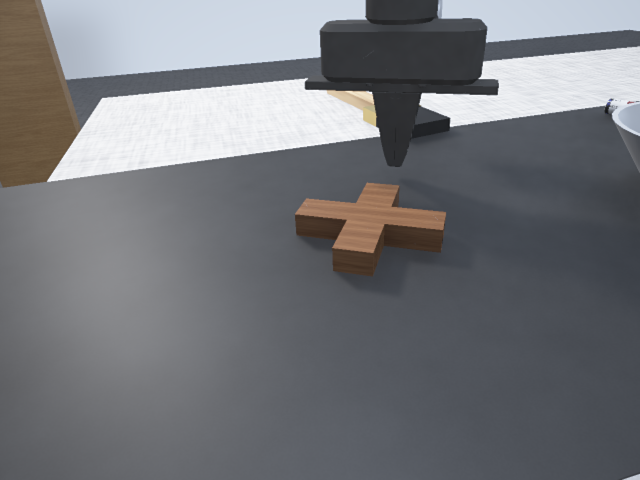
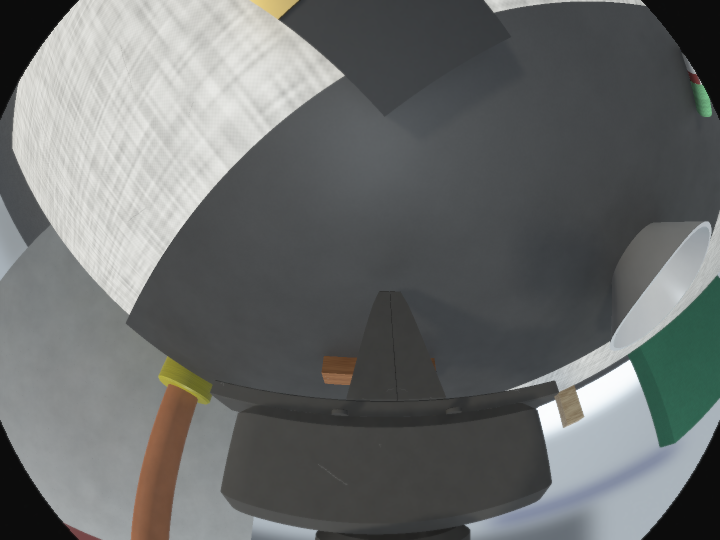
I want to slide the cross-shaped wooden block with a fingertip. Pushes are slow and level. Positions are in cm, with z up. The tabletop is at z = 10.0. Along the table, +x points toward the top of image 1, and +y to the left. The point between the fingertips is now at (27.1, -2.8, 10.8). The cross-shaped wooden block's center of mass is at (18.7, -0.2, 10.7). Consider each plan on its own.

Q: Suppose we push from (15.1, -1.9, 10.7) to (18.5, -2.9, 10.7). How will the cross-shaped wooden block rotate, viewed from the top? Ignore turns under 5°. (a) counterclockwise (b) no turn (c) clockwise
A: a

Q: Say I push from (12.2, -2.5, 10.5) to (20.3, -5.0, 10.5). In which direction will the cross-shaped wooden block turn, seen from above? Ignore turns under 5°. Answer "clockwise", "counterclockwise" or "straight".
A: counterclockwise

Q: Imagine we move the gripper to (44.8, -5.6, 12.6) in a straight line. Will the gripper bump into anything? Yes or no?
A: No

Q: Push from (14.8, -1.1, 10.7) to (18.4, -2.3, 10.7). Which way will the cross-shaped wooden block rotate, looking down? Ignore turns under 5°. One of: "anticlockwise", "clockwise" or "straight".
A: anticlockwise

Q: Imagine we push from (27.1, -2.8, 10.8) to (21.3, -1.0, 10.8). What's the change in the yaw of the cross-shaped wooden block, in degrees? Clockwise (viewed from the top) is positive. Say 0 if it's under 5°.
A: 0

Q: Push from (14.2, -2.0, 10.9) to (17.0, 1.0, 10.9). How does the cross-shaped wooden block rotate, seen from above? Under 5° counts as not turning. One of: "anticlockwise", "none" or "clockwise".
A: clockwise

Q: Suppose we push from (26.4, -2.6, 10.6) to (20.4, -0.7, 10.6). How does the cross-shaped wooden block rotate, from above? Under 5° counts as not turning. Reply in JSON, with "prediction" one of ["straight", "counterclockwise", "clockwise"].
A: {"prediction": "straight"}

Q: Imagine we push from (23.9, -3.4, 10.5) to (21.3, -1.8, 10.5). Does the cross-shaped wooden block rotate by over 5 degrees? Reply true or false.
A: false

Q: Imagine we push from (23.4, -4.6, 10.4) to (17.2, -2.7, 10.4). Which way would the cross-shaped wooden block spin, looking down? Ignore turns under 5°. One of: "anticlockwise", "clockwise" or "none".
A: clockwise

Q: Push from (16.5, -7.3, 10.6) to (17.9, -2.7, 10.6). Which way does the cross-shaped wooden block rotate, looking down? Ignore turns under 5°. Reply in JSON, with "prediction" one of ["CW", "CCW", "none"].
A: {"prediction": "none"}

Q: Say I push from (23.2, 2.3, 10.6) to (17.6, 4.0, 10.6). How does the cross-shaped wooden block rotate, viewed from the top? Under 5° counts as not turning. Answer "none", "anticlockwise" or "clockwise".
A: anticlockwise

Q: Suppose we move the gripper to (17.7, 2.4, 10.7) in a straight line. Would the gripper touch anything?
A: Yes.
